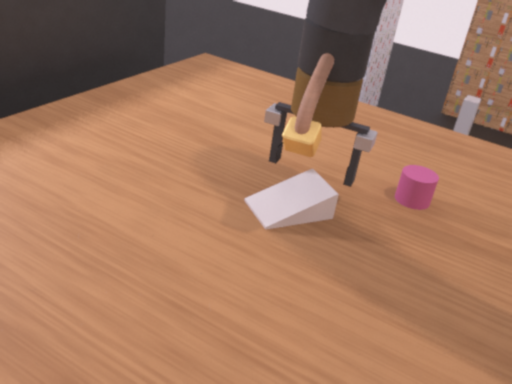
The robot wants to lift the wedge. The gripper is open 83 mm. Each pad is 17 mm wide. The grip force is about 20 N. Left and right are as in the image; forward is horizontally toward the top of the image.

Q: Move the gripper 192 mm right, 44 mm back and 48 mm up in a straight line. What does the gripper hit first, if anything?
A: Nothing
